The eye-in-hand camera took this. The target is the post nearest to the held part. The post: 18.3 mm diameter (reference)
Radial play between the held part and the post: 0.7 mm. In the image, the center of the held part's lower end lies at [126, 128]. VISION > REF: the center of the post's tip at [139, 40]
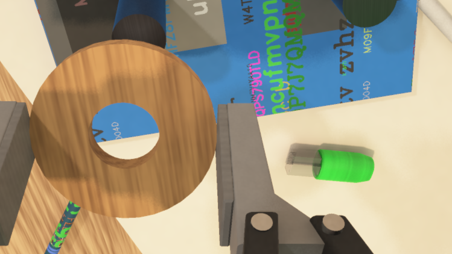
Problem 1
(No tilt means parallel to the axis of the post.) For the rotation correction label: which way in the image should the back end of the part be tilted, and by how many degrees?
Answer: Right, 3.4°
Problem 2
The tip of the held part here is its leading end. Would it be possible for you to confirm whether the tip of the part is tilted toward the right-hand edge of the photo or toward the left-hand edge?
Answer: It is tilted toward the right-hand edge.
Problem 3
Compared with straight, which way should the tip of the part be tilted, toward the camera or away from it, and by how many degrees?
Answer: Toward the camera, 12.1°
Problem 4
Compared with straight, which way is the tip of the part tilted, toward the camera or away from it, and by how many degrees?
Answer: Away from the camera, 12.1°
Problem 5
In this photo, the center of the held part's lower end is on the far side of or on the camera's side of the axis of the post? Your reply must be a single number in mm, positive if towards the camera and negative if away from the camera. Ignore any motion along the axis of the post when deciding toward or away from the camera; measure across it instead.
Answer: -12
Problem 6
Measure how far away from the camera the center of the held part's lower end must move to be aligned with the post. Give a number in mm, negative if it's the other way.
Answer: -12
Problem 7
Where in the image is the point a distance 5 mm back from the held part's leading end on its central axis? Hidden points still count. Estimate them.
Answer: [124, 134]
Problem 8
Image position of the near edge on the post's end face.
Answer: [141, 14]
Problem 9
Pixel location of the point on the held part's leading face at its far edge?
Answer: [117, 206]
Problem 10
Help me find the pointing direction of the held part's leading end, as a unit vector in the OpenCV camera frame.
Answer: [-0.03, -0.35, 0.94]
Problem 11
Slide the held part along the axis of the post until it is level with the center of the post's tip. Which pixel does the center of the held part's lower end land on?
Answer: [132, 71]
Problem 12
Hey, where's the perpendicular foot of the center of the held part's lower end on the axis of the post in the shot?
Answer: [134, 92]
